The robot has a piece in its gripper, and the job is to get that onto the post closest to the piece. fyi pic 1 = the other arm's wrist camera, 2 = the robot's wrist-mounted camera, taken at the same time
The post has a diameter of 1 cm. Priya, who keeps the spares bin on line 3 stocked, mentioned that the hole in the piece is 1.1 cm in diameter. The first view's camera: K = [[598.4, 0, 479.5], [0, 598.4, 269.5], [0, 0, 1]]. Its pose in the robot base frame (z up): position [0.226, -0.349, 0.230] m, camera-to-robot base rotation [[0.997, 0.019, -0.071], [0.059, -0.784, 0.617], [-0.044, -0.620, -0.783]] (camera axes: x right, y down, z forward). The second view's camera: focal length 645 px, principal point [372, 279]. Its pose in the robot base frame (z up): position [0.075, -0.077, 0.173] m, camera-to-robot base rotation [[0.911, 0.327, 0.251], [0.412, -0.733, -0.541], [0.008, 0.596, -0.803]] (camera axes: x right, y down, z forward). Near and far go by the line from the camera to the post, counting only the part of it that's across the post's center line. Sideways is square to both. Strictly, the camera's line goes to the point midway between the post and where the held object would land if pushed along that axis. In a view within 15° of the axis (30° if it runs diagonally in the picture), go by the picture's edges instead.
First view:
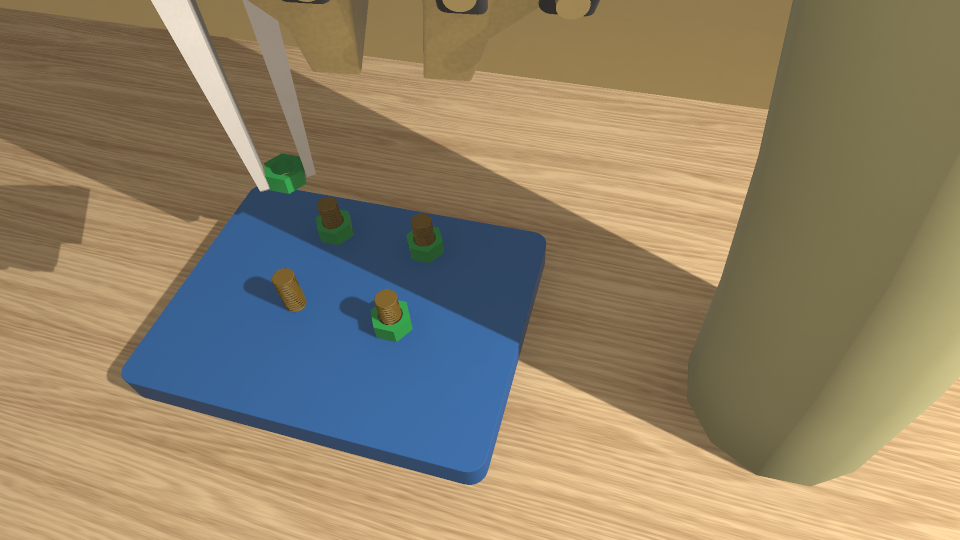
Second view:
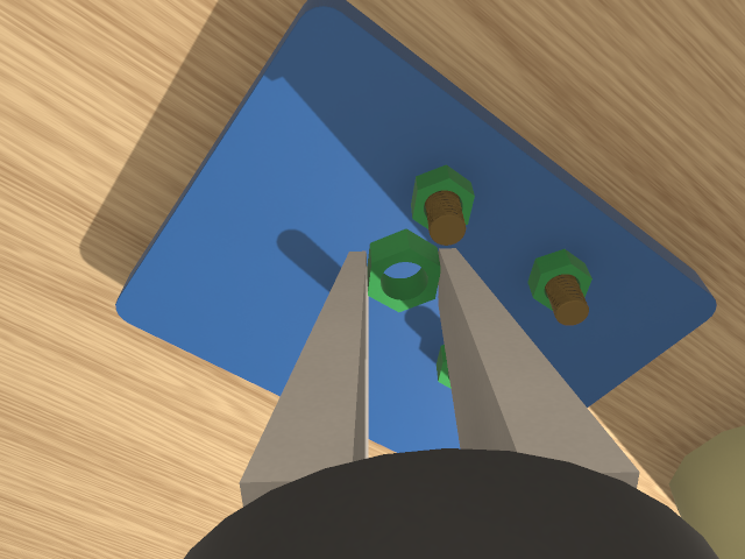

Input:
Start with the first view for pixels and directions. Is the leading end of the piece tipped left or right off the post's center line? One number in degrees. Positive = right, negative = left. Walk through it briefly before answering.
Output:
Leading end at [287, 180]
10 mm back along its center line: [282, 163]
If it were straight, that would be at [281, 164]
The difference has a component of 0.9 px right
At about 2.34 px/mm, that's 0.9 / 2.34 = 0.4 mm
Its rear end leans asin(0.4 / 10) = 2° that way, so its leading end points left
=> -2

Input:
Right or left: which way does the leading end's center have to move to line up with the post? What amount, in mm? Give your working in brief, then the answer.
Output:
Leading end at [287, 180], post at [326, 203]
Gap along the axis ≈ 17.4 mm
Pushed straight on, it lands at [298, 207]
Its miss has a component of 27.9 px left
Scale that way ≈ 2.15 px/mm
Offset = 27.9 / 2.15 = 13.0 mm
=> 13.0 mm right
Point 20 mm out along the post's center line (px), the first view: [316, 172]
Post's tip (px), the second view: [447, 231]
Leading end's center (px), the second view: [401, 260]
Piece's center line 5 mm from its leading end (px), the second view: [402, 272]
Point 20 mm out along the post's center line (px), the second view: [456, 275]
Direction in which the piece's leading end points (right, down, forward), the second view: [-0.05, -0.60, 0.80]
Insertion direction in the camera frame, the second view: [-0.01, -0.60, 0.80]
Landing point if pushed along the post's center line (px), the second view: [398, 222]
